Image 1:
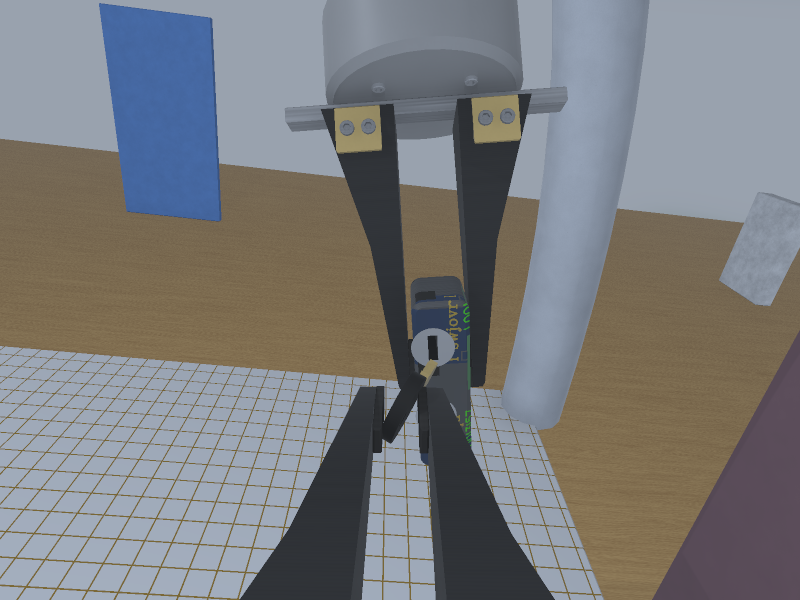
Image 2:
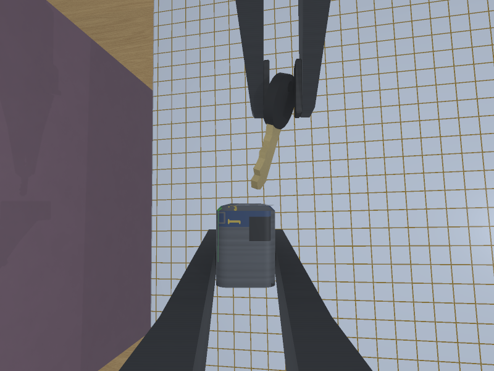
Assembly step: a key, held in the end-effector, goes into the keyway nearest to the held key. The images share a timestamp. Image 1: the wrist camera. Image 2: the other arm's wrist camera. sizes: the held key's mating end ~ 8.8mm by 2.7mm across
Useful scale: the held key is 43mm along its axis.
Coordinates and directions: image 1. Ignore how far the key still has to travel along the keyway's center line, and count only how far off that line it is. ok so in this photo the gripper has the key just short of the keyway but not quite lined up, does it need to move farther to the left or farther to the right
farther to the right
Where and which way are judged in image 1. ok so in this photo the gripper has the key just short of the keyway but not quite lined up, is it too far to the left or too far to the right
too far to the left
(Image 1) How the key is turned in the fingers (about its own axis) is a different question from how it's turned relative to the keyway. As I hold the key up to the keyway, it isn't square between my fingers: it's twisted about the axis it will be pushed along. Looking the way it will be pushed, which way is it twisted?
Clockwise
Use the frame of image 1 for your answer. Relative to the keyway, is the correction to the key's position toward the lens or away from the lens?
Toward the lens
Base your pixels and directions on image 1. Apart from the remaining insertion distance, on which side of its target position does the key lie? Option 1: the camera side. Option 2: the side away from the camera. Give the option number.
2
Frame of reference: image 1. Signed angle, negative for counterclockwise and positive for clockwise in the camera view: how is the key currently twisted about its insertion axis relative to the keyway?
27°
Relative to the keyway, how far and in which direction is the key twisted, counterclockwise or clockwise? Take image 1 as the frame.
It's twisted 27° clockwise.
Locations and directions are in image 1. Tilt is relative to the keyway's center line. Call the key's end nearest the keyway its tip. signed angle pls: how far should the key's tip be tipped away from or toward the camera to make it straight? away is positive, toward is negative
-13°
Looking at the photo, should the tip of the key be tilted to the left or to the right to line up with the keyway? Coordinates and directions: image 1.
To the left.
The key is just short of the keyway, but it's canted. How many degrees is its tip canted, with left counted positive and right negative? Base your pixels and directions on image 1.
-15°
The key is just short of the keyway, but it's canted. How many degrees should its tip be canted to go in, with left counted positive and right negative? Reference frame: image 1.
+15°
